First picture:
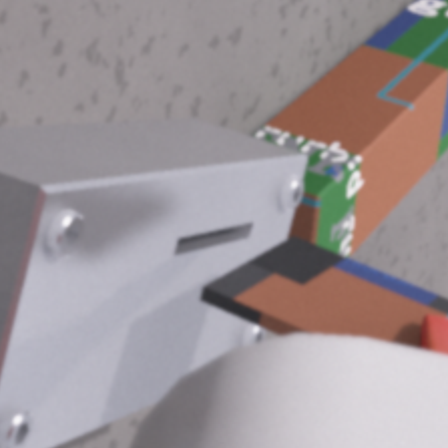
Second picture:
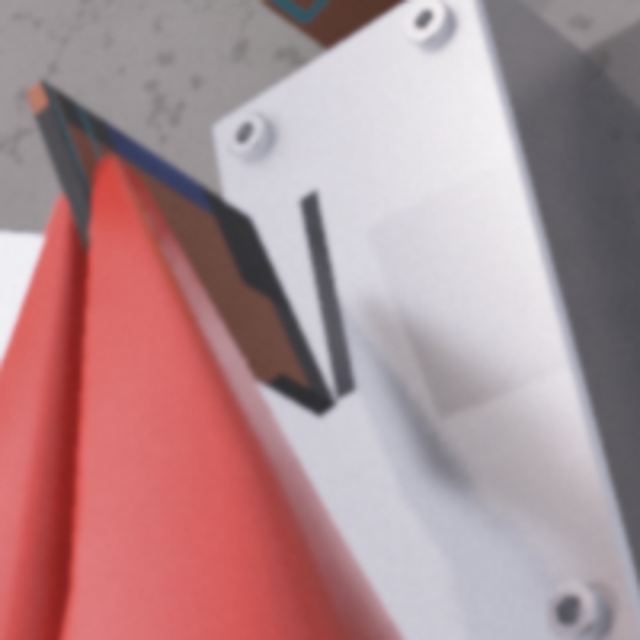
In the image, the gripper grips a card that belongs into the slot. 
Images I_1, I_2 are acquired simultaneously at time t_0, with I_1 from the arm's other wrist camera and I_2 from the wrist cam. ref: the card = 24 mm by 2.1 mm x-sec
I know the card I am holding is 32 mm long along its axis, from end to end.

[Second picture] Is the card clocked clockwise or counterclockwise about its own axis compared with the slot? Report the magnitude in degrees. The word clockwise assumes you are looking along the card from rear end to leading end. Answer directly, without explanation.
Counterclockwise, 11.5 deg
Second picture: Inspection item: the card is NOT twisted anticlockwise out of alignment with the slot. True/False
False
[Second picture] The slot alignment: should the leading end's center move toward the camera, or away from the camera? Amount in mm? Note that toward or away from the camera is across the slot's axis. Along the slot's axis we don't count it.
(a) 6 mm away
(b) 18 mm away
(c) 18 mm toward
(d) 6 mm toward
a
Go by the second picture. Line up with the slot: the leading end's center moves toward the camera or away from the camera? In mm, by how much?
Away, 6 mm
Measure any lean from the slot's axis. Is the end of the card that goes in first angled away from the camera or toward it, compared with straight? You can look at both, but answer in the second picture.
away
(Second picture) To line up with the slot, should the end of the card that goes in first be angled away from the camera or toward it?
toward
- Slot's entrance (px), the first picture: [215, 238]
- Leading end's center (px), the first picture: [248, 265]
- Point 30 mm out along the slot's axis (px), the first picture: [412, 305]
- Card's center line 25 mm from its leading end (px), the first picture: [414, 336]
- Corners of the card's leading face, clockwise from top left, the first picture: [202, 285], [292, 234], [289, 248], [198, 300]
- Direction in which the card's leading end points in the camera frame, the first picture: [-0.89, -0.32, 0.34]
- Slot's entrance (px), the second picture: [326, 291]
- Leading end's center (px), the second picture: [286, 315]
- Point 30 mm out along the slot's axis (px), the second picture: [122, 164]
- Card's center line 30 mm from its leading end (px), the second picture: [83, 189]
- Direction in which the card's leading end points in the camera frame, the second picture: [0.63, 0.41, 0.66]
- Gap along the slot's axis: 9 mm
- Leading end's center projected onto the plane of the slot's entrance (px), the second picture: [341, 348]
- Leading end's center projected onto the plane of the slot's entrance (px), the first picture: [192, 246]
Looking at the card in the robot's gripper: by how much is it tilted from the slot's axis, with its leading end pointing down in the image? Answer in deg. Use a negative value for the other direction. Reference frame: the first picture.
-3.4
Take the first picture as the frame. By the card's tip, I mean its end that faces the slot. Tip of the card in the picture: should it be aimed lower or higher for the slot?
lower
